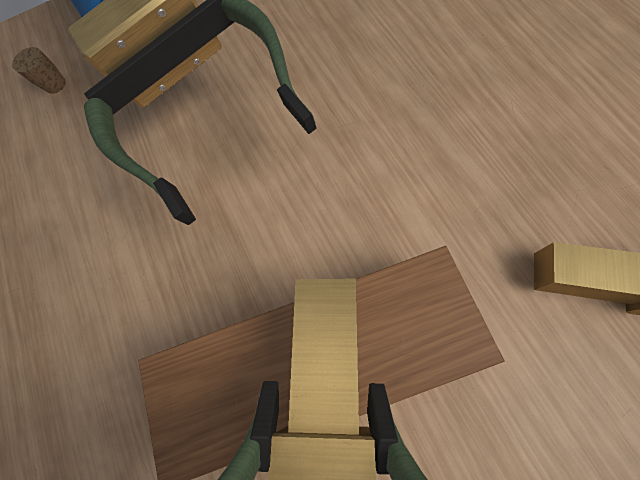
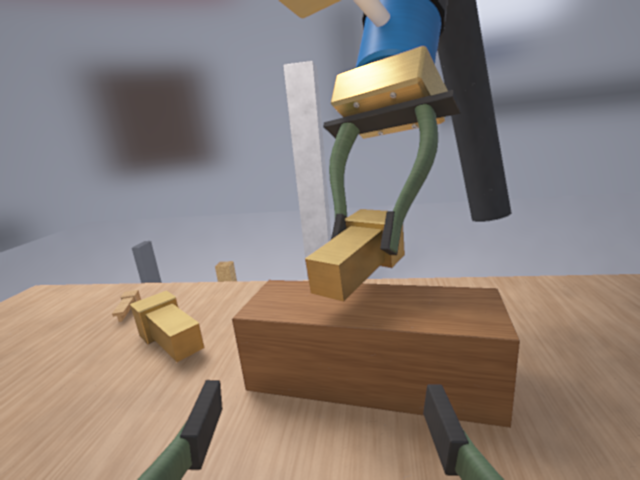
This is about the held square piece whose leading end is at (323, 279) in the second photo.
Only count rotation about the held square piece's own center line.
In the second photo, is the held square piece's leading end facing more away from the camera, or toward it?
Toward
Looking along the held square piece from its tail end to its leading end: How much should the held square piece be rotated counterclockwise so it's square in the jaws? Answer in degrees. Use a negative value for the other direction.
-6
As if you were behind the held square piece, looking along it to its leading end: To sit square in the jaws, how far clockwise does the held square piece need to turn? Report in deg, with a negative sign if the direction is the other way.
+6
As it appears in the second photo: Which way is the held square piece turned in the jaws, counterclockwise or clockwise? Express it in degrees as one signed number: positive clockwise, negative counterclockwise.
+6
